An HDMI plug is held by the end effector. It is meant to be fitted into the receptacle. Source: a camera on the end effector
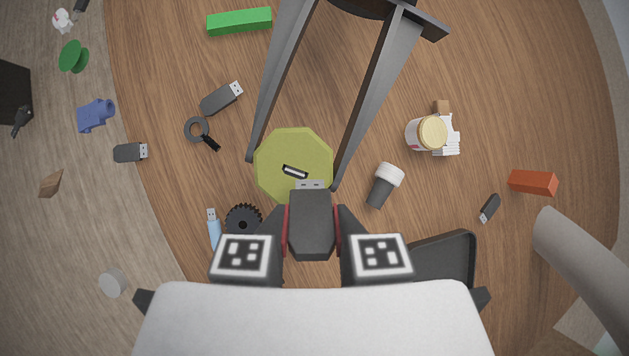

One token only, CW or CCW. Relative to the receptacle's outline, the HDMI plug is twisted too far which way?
CCW
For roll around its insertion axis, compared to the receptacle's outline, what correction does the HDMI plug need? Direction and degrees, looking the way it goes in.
Clockwise 22°
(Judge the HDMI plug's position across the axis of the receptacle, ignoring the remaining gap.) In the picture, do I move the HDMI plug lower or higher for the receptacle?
Move it higher in the picture.
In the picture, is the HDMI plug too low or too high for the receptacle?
It's too low in the picture.
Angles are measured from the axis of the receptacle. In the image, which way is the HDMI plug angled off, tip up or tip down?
Tip up
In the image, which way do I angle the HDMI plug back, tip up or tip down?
Tip down
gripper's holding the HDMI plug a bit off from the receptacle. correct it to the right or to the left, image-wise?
to the left
